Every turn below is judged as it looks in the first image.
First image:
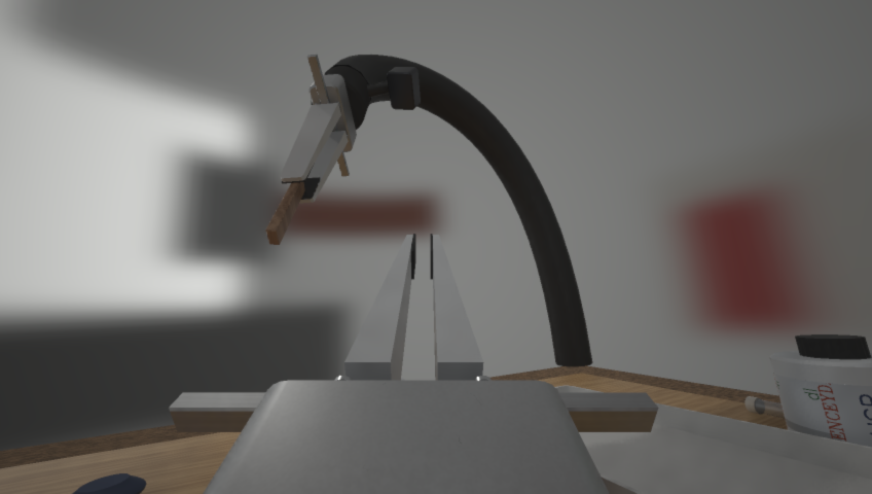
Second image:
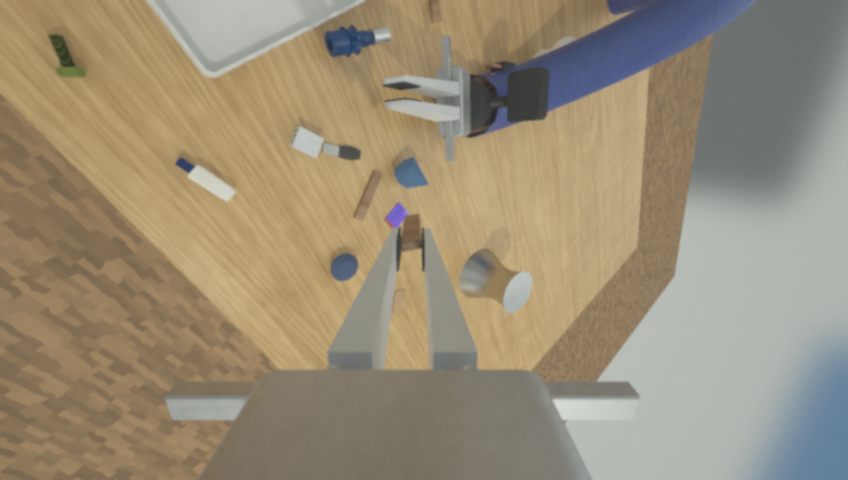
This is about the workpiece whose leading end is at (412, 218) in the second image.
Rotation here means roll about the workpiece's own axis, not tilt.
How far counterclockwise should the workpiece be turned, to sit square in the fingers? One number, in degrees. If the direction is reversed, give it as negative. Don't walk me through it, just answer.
+12
